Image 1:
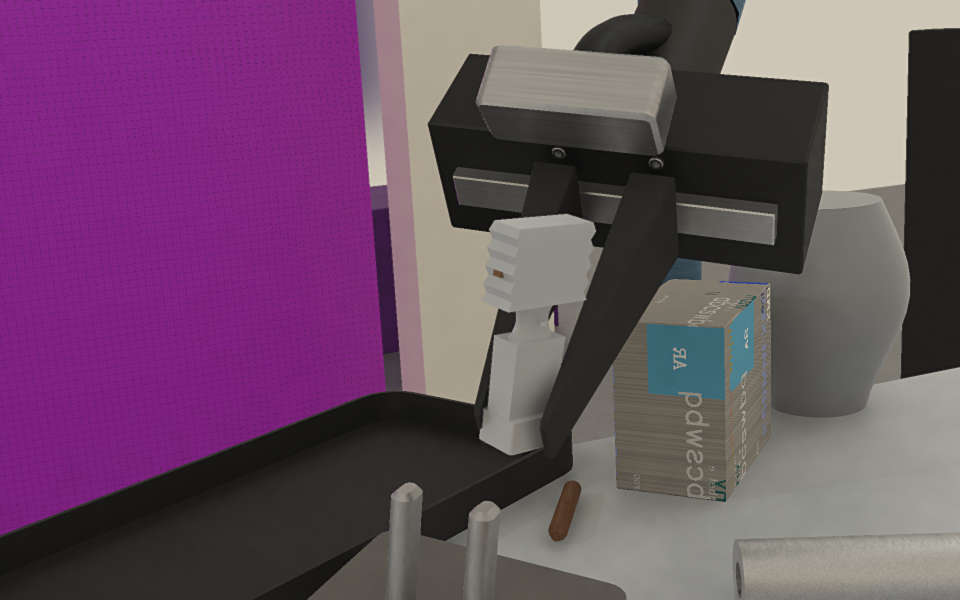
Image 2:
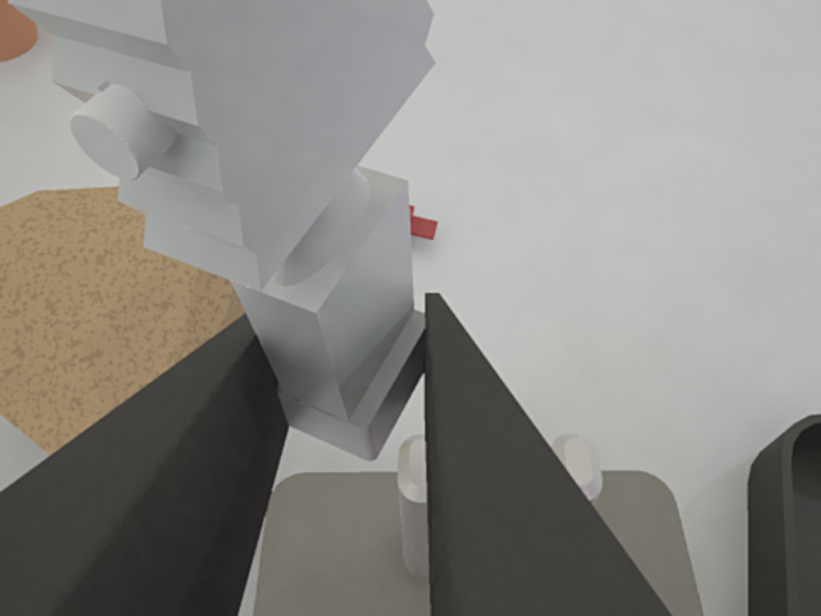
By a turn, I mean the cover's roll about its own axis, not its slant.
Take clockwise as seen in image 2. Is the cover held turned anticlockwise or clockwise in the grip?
clockwise
